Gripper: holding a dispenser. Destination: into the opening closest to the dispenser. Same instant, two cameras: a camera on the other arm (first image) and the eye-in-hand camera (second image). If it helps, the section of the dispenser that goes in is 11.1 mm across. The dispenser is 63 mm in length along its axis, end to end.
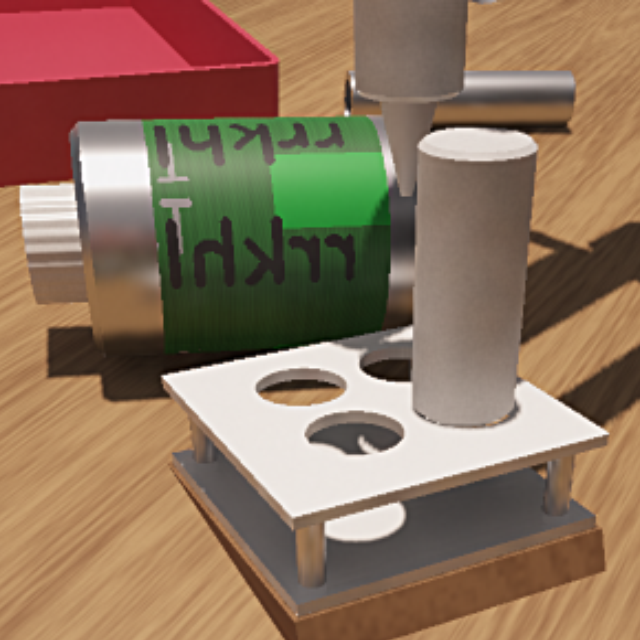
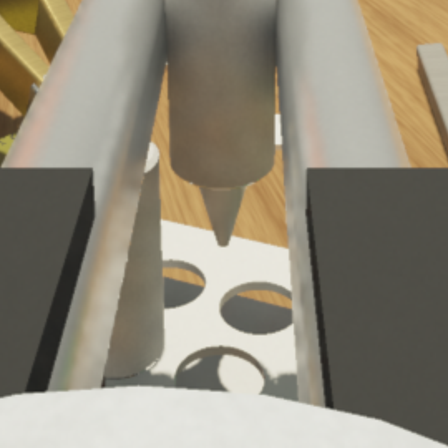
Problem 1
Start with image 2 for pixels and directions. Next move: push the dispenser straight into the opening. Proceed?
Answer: Yes. It's lined up and straight, so push it straight in.

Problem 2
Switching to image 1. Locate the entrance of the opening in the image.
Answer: (402, 364)

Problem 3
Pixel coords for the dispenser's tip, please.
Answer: (406, 195)

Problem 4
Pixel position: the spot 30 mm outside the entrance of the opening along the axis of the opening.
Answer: (406, 208)

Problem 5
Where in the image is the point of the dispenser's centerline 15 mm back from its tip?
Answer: (408, 105)

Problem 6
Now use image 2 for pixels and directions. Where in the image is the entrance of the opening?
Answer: (219, 377)

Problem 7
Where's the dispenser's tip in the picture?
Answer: (223, 244)

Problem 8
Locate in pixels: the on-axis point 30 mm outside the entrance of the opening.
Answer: (217, 248)

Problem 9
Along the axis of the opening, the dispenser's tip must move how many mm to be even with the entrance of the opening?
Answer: 32 mm

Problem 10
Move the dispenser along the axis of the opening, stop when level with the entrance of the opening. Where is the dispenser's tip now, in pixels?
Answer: (224, 382)

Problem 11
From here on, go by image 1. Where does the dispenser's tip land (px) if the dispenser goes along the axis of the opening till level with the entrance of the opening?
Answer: (403, 360)
